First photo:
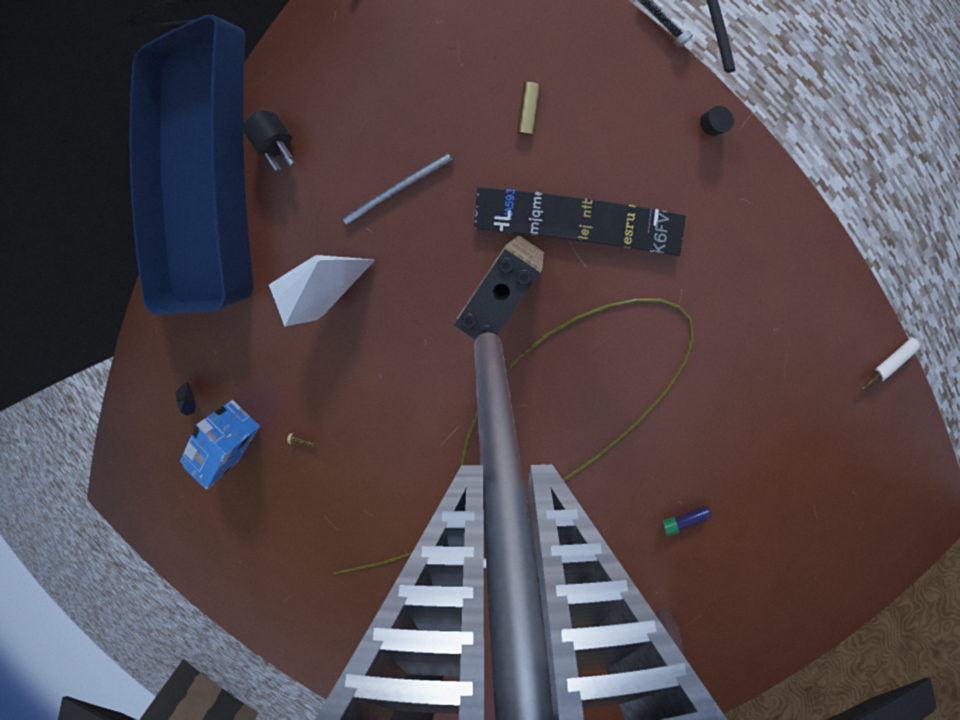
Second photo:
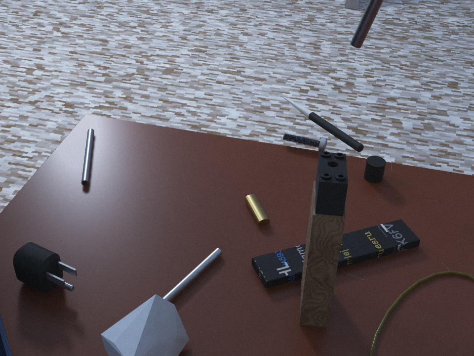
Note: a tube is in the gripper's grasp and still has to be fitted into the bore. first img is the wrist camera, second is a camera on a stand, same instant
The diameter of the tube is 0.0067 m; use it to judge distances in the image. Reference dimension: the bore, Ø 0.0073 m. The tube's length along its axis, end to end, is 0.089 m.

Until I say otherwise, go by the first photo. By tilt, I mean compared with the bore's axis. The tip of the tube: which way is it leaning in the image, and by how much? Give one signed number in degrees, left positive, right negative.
7°

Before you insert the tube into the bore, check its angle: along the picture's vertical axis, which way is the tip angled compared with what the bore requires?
Up

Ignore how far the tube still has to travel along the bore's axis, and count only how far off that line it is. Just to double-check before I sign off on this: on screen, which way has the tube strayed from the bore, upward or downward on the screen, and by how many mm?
Downward, 6 mm

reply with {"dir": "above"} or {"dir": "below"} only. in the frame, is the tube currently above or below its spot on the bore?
{"dir": "below"}

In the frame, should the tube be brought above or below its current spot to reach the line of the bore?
Above
